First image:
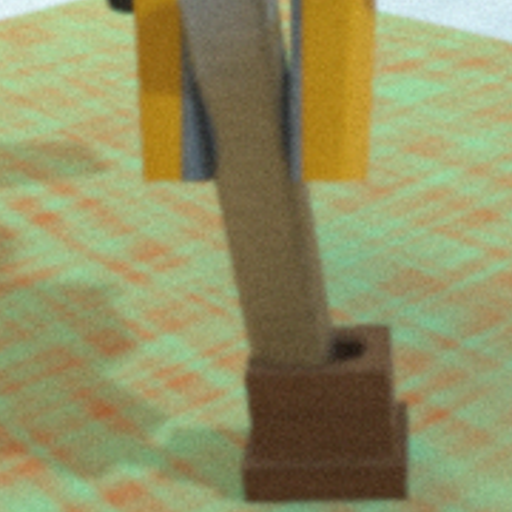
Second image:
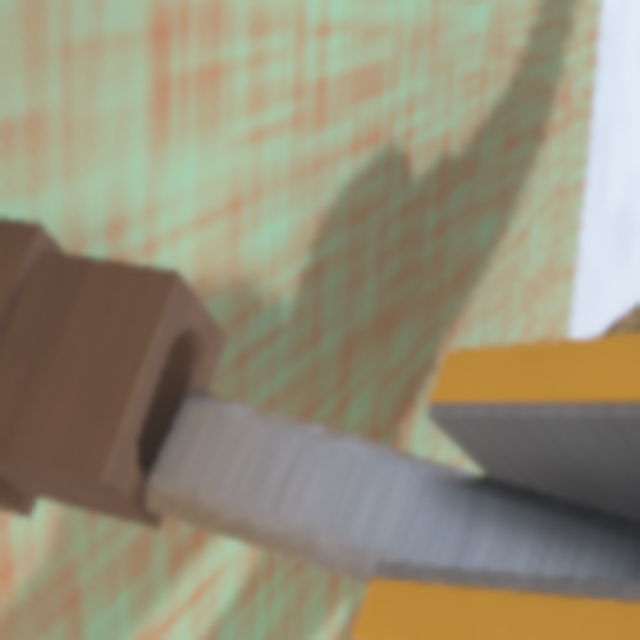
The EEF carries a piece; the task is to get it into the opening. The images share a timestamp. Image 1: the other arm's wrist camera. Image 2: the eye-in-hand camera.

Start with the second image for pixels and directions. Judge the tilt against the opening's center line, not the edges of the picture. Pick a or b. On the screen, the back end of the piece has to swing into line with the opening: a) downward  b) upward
b
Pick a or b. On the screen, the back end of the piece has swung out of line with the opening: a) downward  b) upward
a
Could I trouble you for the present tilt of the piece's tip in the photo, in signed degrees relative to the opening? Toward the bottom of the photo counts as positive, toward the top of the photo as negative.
-4.9°
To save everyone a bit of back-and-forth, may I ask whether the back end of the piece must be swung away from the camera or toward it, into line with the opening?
Toward
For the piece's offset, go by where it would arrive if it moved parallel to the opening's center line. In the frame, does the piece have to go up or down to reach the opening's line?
It has to go up in the frame.
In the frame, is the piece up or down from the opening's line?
It's down from the line in the frame.
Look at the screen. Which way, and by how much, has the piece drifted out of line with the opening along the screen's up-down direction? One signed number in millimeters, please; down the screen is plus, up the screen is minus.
+4.3 mm
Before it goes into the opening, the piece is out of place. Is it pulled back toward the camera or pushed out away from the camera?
Pushed out
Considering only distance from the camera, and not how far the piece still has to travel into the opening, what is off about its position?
It is too far from the camera
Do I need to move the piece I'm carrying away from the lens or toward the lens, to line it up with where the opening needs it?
I need to move it toward the lens.
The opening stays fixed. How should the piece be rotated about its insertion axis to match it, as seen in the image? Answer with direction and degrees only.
counterclockwise 5.7 degrees
